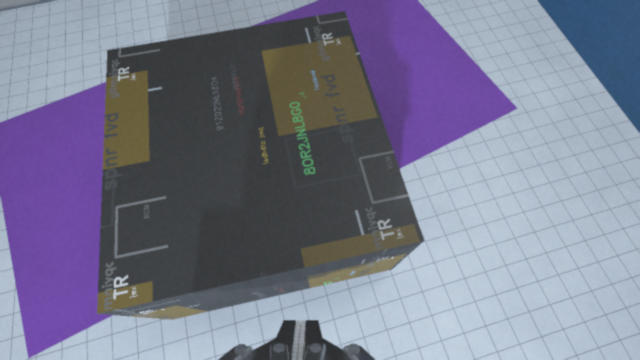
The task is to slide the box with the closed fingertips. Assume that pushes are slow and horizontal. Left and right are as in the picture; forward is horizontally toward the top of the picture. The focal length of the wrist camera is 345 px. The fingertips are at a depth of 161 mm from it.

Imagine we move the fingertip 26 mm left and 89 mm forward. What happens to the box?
It slides along with almost no turn.
